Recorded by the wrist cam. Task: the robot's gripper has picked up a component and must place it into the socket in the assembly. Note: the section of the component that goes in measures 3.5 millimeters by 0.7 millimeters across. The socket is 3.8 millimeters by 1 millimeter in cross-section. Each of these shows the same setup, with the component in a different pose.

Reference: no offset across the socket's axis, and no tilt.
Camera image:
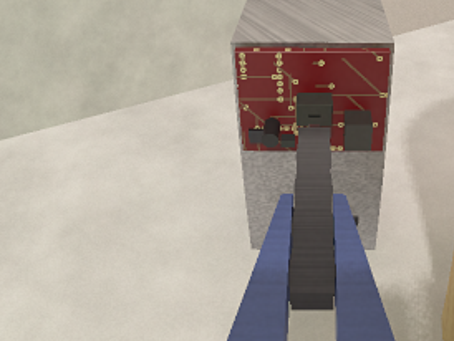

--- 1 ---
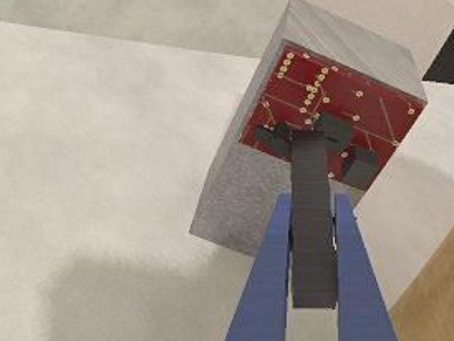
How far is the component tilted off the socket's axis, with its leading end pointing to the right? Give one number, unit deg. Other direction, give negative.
-4

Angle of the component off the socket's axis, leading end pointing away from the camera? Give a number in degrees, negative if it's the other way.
+1
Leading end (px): (306, 127)

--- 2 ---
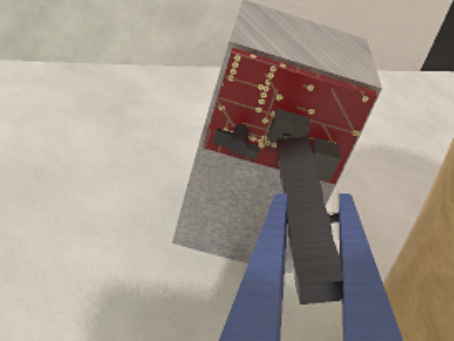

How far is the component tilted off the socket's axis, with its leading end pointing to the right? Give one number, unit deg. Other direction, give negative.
-6

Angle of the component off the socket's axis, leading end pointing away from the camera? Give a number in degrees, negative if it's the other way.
+5
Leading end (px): (291, 136)

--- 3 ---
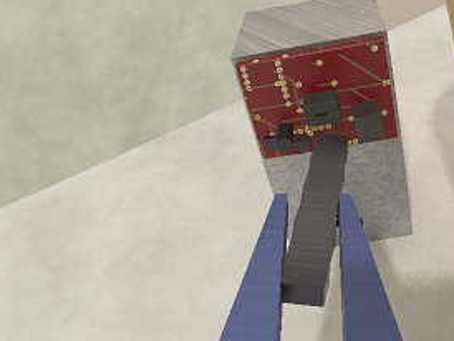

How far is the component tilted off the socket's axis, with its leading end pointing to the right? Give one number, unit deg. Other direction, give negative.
+8

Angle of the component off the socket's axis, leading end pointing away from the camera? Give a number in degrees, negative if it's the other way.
+5
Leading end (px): (334, 133)

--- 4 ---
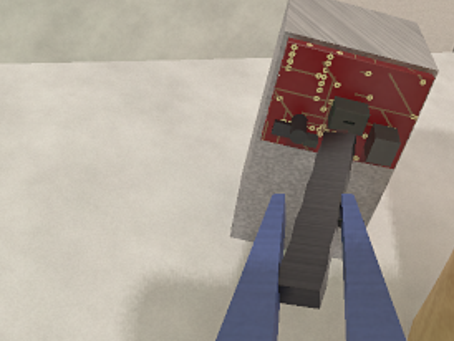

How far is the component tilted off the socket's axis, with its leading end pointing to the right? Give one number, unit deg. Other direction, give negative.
+10

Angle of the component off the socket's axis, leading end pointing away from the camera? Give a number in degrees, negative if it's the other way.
+4
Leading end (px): (342, 130)

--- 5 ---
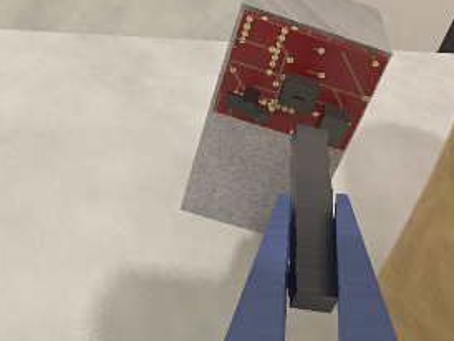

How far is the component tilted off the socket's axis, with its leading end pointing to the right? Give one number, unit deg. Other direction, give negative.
-2

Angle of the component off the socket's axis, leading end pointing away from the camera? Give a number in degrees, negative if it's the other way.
0
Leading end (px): (308, 124)
